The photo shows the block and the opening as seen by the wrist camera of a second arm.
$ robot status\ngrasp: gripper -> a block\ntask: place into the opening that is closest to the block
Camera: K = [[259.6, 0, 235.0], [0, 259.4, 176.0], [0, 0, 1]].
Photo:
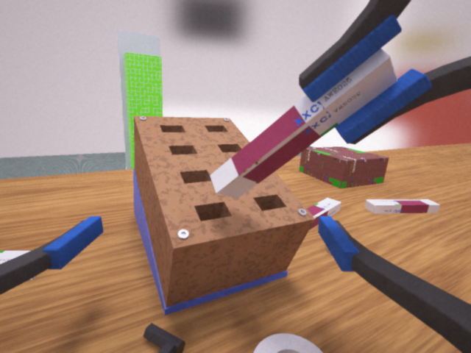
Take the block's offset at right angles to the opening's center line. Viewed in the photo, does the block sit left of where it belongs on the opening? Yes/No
No
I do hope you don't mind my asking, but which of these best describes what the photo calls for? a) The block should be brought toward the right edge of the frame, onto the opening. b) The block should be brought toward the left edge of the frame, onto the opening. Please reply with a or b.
b
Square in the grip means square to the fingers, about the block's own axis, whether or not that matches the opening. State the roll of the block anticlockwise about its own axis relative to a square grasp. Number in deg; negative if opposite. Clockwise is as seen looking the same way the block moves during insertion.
28.6
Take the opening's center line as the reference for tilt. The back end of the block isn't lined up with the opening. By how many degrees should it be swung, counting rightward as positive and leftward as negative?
-32.8°
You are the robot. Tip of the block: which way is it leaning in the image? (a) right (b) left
b
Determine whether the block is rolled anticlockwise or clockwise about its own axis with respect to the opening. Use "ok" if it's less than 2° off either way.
anticlockwise
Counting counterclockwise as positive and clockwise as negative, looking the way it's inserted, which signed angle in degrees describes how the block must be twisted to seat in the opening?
-4.2°
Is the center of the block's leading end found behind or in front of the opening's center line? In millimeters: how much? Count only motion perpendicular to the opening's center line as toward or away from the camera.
2.4 mm behind
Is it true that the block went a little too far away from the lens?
Yes
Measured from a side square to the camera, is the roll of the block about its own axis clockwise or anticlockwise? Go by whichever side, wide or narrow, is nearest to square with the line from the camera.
clockwise
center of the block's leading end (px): (223, 187)
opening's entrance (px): (213, 210)
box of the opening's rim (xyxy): [193, 201, 232, 221]
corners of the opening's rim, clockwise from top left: (193, 205), (224, 201), (232, 216), (200, 221)
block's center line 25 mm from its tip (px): (263, 156)
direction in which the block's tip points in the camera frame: [-0.71, 0.56, 0.42]
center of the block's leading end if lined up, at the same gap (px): (218, 189)
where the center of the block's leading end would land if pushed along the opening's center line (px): (218, 208)
